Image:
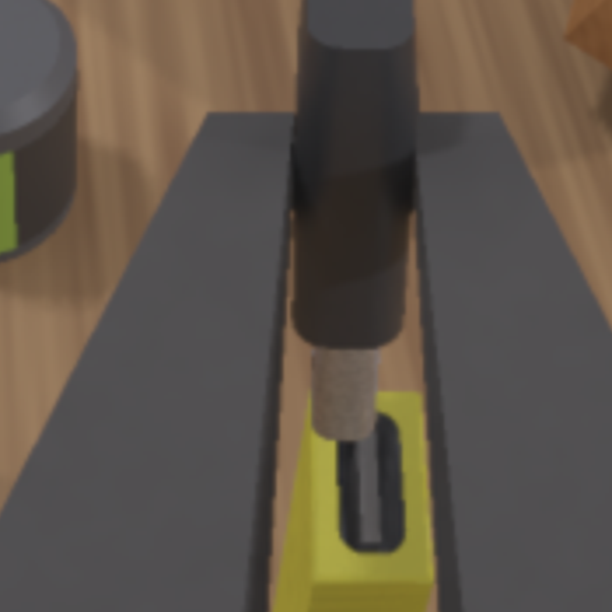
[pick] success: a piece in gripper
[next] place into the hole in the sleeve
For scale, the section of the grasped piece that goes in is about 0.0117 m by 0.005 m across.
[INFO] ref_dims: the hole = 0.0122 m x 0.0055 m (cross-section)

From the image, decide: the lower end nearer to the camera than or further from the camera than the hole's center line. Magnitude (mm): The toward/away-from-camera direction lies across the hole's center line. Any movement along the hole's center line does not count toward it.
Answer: further, 2.4 mm
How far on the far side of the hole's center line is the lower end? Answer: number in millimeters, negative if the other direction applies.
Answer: 2.4
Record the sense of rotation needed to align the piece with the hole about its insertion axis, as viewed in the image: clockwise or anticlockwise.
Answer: anticlockwise
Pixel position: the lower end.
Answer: [342, 380]
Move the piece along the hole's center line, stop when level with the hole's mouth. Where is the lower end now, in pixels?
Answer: [330, 443]
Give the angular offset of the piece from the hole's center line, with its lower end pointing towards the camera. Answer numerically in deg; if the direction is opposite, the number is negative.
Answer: 8
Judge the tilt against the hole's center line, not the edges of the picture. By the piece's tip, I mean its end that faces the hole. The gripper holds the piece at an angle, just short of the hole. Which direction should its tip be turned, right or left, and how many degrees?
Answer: Left, 6 degrees
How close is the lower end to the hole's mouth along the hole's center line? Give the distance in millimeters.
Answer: 9.7 mm
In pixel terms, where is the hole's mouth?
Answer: [370, 480]
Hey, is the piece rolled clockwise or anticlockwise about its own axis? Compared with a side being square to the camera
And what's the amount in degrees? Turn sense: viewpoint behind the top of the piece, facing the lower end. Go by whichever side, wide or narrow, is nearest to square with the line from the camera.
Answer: anticlockwise, 2 degrees
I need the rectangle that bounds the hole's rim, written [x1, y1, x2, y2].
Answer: [335, 410, 406, 554]
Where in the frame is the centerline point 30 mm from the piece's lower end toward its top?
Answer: [355, 92]
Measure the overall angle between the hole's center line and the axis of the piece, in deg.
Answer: 10 degrees
